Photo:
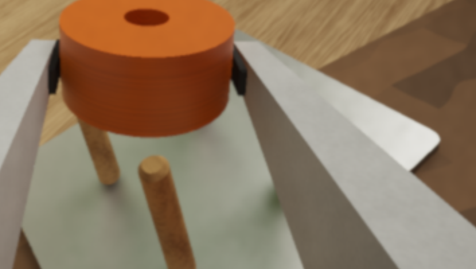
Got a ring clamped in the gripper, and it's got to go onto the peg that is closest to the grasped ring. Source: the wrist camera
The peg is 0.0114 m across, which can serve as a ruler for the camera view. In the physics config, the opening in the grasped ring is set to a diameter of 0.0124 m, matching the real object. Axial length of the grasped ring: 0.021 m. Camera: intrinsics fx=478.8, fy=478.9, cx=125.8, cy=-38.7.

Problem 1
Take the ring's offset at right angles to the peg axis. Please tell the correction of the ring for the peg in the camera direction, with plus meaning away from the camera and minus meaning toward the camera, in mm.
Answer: +15 mm

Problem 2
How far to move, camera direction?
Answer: 15 mm away from the camera.

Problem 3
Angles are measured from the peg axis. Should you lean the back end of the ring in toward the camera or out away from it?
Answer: toward

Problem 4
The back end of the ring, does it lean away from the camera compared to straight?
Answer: Yes

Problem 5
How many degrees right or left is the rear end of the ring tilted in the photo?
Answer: 15° right.

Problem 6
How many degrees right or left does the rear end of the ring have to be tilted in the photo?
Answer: 15° left.

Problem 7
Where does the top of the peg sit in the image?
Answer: (152, 164)

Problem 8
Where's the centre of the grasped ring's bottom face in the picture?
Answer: (144, 86)

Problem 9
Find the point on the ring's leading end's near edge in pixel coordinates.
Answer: (164, 138)

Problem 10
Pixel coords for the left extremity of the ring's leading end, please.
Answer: (61, 91)

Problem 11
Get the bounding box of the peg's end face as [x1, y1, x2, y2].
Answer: [141, 155, 162, 173]

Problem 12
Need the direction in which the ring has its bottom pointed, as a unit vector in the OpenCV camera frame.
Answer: [-0.01, 0.96, 0.27]

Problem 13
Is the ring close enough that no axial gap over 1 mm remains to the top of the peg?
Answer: No

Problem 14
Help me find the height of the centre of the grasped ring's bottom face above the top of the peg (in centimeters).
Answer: 4.6

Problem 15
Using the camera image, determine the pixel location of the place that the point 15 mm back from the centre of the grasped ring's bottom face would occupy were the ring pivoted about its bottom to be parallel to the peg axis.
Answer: (132, 43)

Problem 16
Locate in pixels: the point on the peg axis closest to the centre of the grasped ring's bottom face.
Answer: (121, 59)

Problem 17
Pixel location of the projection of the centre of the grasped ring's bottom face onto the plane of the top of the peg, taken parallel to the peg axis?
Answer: (175, 197)

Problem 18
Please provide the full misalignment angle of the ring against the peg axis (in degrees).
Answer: 17
